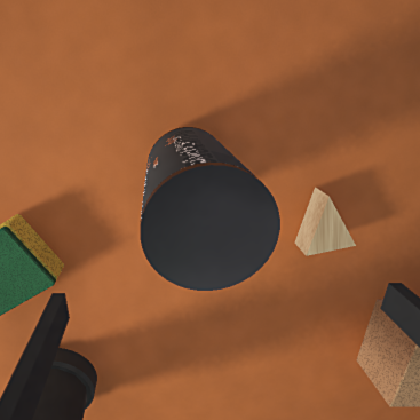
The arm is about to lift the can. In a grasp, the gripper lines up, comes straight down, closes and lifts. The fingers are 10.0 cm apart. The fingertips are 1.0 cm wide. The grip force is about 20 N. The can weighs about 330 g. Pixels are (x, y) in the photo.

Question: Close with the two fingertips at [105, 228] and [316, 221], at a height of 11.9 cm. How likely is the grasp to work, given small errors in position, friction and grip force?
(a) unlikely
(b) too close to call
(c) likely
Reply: b
